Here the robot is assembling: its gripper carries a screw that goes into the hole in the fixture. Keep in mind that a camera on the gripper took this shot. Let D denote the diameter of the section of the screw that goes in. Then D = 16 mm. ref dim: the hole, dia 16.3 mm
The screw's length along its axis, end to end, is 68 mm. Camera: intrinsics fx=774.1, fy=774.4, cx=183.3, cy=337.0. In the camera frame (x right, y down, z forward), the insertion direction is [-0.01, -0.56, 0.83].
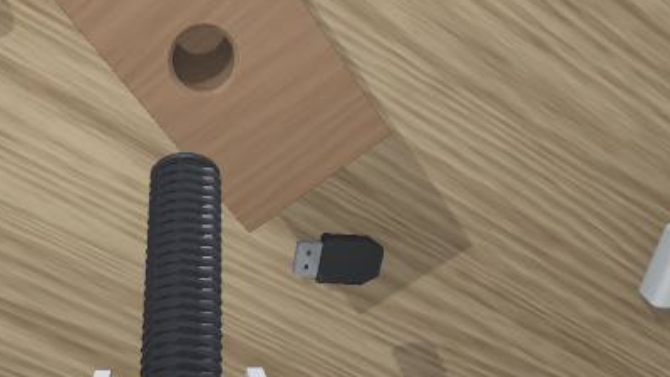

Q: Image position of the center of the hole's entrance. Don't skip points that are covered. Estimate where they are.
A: [203, 61]
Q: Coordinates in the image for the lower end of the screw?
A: [185, 175]
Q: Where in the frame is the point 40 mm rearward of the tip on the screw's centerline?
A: [182, 332]
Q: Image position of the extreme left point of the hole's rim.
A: [172, 64]
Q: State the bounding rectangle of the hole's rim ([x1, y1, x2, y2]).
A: [172, 28, 234, 92]
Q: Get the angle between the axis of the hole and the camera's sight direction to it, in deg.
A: 15 degrees
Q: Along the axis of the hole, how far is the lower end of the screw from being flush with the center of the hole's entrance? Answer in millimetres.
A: Hard to tell when looking along the axis: about 35 to 58 mm. A side view would help.
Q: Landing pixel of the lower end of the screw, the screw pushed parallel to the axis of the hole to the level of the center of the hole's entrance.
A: [183, 110]
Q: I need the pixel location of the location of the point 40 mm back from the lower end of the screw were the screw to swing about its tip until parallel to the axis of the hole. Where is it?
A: [189, 262]
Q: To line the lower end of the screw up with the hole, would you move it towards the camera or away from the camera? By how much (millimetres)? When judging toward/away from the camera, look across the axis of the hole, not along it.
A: Towards, 12.3 mm
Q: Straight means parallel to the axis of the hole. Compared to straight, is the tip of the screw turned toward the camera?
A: Yes
